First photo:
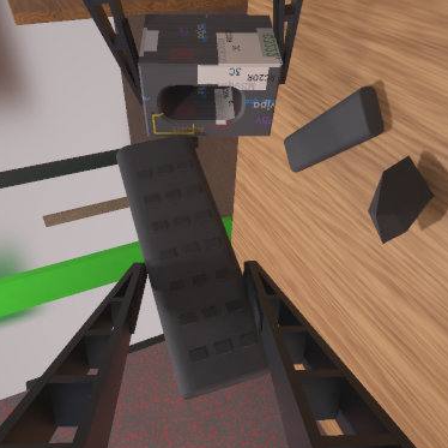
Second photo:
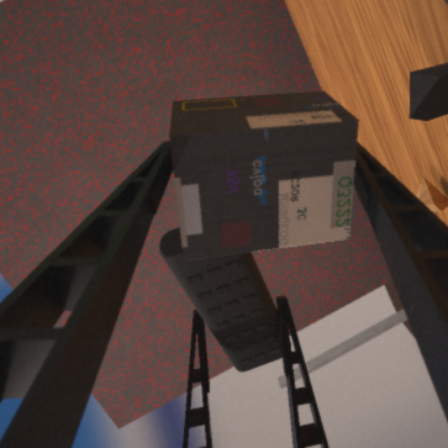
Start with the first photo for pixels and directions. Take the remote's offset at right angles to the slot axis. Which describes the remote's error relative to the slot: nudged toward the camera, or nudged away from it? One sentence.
It's nudged away from the camera.
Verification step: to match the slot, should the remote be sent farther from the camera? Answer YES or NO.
NO
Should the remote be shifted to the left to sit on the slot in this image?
No
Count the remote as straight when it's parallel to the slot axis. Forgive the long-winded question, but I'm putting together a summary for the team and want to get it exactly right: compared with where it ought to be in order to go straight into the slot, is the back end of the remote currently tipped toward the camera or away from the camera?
Away
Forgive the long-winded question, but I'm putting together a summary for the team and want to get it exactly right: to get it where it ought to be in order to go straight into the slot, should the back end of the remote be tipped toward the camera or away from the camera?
Toward
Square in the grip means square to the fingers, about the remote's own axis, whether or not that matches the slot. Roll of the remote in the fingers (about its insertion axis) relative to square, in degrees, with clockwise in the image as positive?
2°
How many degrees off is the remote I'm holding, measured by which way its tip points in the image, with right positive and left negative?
-17°
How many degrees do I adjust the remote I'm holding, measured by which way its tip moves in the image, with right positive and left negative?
17°
